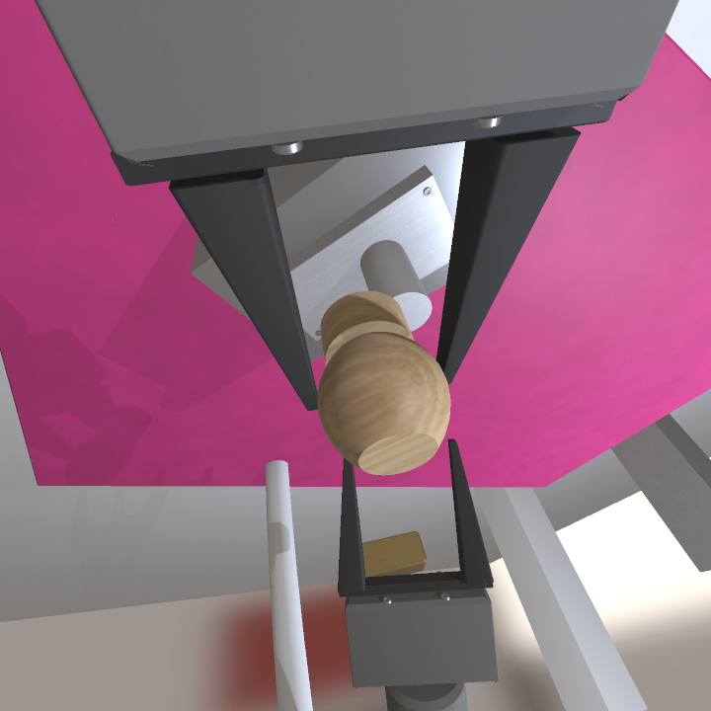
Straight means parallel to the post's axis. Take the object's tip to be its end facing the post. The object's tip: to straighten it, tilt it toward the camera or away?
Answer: Toward, by 2°.

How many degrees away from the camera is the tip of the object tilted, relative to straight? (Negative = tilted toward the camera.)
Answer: 2°

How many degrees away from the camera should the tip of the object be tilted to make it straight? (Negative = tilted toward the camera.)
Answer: -2°

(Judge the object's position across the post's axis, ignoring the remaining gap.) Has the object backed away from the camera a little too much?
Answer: No

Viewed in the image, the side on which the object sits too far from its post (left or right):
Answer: Left

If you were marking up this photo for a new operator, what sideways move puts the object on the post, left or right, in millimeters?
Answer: Right, 19.8 mm

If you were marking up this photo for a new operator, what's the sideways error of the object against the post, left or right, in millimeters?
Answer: Left, 19.8 mm
